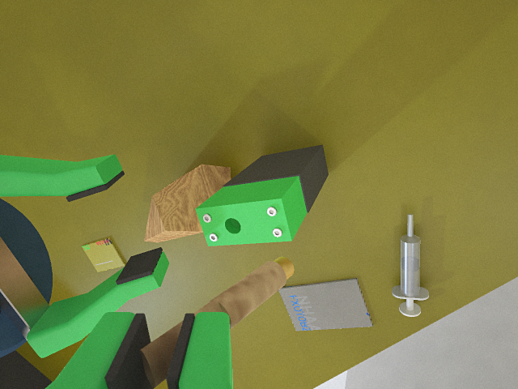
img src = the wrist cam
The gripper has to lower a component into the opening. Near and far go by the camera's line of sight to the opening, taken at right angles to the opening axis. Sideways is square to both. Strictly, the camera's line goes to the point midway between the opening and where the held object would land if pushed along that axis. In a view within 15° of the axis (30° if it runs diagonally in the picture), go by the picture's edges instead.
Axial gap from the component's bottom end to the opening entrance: 27.6 mm
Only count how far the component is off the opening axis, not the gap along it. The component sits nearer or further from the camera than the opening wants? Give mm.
Nearer, 20.4 mm.
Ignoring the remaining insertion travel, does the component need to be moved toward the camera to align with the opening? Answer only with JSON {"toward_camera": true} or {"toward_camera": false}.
{"toward_camera": false}
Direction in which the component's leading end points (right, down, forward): [0.64, -0.31, 0.71]
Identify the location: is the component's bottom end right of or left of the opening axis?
Right
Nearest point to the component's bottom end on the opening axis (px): (203,257)
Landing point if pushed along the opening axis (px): (303,230)
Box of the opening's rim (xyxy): [224, 218, 240, 233]
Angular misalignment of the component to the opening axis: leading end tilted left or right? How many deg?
Right, 18°
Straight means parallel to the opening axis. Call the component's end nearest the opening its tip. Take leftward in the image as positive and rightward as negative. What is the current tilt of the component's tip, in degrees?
-18°
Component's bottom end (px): (285,266)
